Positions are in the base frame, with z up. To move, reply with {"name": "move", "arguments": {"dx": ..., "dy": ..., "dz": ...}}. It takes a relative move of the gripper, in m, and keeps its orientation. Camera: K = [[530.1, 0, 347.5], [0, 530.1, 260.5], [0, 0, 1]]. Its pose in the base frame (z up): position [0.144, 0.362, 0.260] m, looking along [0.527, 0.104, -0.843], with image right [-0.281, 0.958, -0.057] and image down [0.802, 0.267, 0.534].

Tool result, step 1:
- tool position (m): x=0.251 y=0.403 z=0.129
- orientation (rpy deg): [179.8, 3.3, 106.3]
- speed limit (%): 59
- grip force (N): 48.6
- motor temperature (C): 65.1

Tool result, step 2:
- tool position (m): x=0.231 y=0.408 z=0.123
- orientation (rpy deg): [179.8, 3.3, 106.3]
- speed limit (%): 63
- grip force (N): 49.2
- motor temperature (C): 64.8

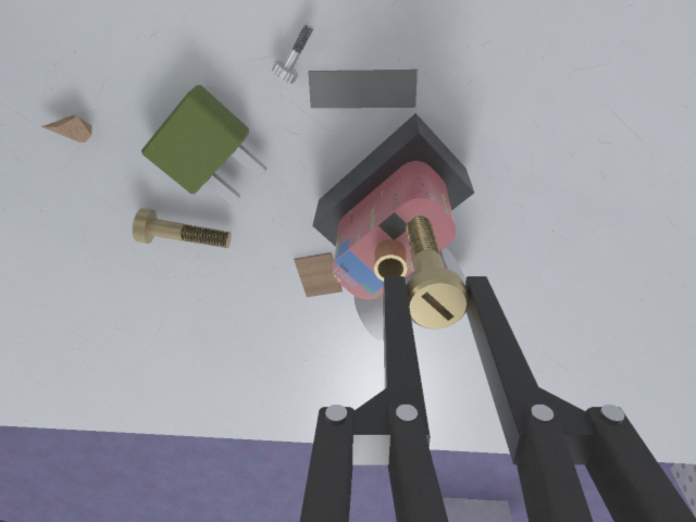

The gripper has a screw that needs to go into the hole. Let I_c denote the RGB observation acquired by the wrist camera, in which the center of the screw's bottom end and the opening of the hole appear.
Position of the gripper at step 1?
x=0.251 y=0.403 z=0.129
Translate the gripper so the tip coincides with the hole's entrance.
{"name": "move", "arguments": {"dx": 0.022, "dy": -0.004, "dz": 0.000}}
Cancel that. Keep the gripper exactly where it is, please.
{"name": "move", "arguments": {"dx": 0.000, "dy": 0.000, "dz": 0.000}}
